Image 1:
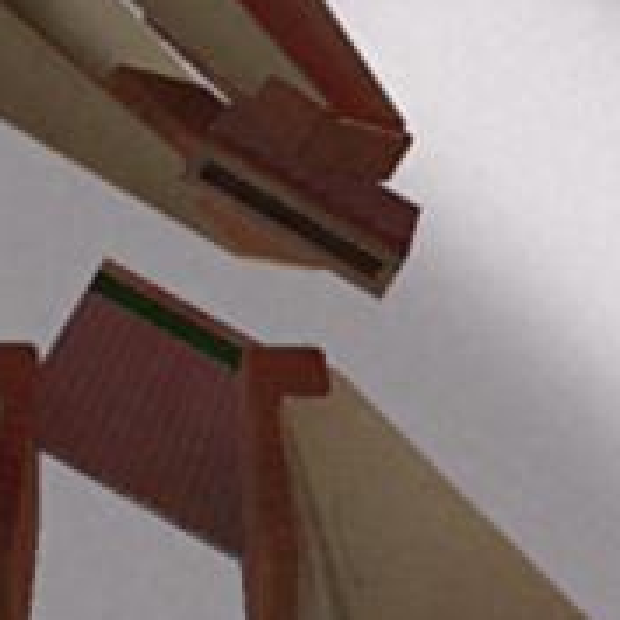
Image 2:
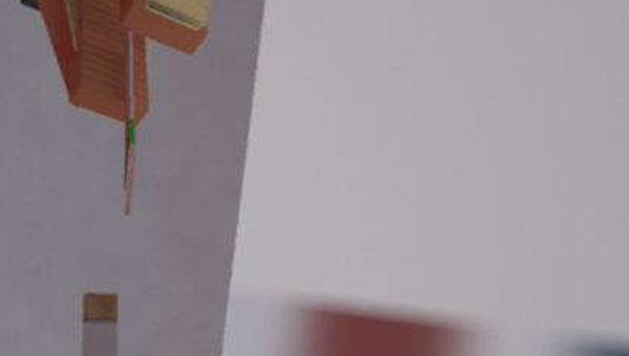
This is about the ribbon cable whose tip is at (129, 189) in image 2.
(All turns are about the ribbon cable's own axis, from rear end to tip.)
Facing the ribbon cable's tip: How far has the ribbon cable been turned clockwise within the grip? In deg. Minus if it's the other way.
-27

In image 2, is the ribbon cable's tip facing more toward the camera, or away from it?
Toward

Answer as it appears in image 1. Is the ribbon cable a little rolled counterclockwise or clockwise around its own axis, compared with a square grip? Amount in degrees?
Clockwise, 27°

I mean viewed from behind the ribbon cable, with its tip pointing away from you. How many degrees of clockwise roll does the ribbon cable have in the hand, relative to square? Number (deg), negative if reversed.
27
